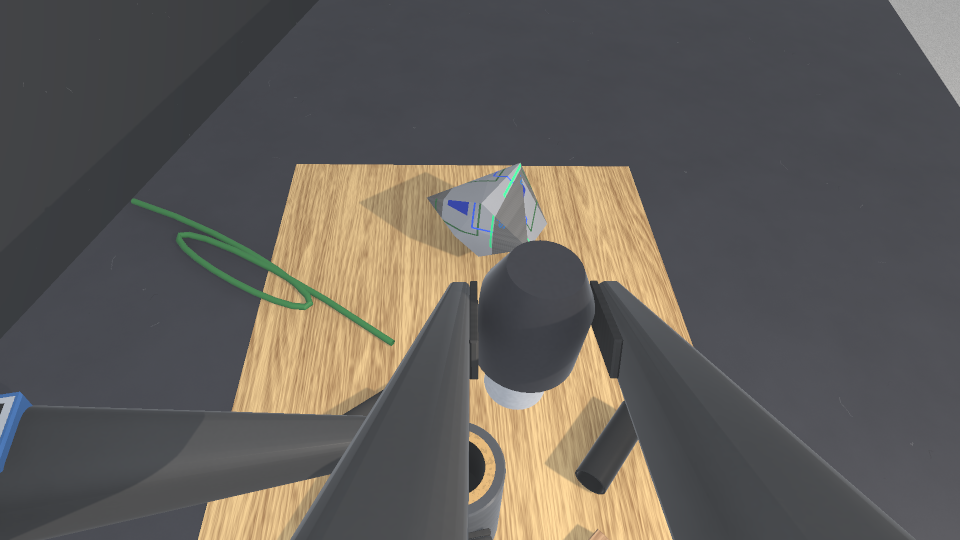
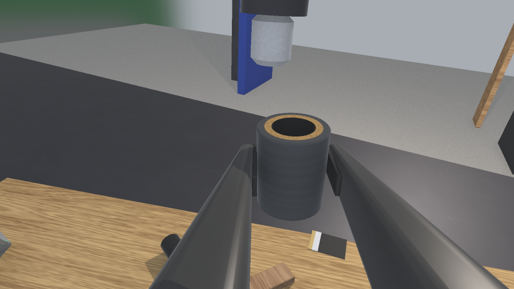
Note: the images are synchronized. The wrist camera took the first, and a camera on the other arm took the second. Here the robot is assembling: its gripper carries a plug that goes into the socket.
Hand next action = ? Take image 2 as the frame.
Swing the plug's rear end 3° to the left and 3° nearer to the camera, pivoting on its tip. Shift the plug 8 mm to the right and 13 mm nearer to the camera. Then slide it straight in.
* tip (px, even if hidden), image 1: (513, 386)
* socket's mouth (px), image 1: (454, 466)
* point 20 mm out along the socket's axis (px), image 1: (455, 414)
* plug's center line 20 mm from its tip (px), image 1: (529, 327)
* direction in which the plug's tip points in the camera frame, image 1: [-0.10, 0.67, 0.73]
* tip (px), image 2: (270, 63)
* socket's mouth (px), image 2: (293, 126)
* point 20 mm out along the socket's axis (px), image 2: (297, 56)
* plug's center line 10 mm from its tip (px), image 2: (272, 28)
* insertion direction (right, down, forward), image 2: [0.01, 0.88, 0.48]
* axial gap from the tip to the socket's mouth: 15 mm
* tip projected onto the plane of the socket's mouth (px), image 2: (269, 109)
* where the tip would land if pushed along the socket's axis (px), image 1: (507, 424)
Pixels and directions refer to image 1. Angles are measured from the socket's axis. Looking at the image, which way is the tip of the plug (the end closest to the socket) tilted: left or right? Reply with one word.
left
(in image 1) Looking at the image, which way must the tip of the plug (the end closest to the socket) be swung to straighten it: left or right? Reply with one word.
right
